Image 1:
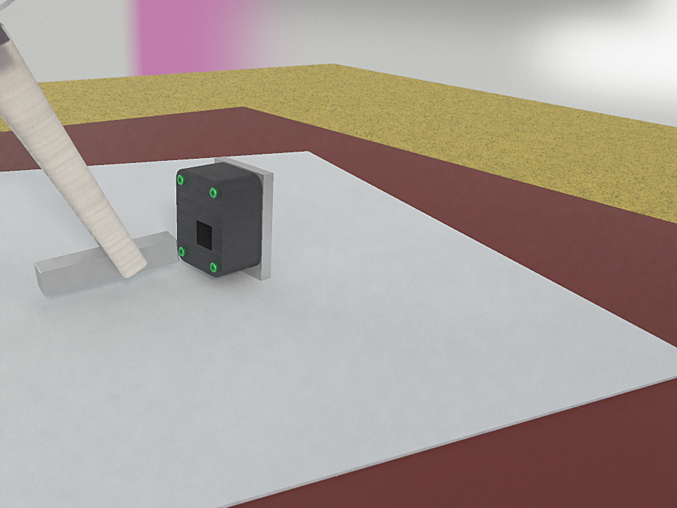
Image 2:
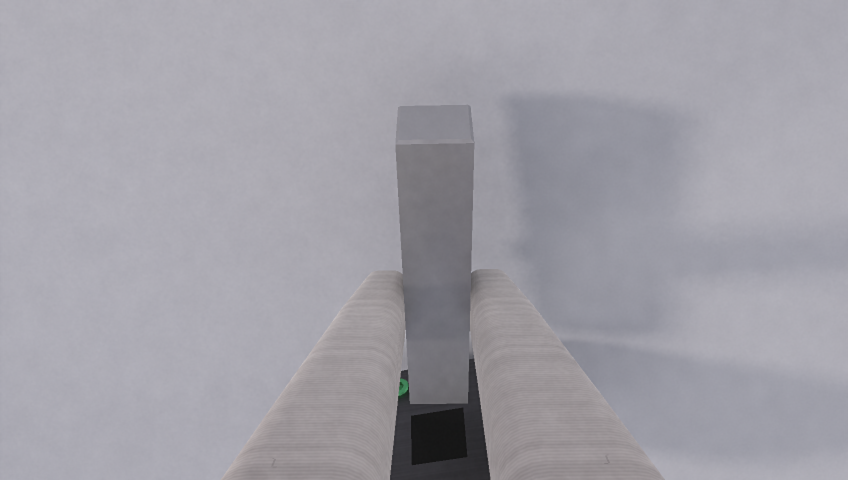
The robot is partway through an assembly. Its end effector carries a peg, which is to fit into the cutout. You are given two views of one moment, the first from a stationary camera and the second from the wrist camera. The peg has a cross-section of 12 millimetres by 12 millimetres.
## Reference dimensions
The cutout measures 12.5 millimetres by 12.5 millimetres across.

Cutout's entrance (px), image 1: [204, 235]
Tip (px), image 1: [173, 246]
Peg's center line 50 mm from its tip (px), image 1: [68, 272]
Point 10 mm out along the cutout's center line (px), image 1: [187, 239]
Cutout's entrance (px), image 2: [438, 435]
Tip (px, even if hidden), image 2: [438, 382]
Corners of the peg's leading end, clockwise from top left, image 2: [413, 363], [463, 362], [465, 403], [412, 403]
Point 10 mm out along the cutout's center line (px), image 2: [428, 412]
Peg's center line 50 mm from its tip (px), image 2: [435, 187]
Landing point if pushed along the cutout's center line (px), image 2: [453, 420]
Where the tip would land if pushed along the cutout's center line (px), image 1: [199, 239]
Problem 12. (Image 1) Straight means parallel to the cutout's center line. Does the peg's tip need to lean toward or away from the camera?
It needs to lean away from the camera.
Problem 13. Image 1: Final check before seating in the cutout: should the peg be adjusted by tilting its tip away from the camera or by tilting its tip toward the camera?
It should be adjusted by tilting its tip 13° away from the camera.
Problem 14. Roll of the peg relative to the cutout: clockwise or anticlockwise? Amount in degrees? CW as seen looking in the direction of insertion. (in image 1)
Clockwise, 1°
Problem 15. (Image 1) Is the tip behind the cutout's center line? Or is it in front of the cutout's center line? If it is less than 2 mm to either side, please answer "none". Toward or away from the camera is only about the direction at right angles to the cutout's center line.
Behind
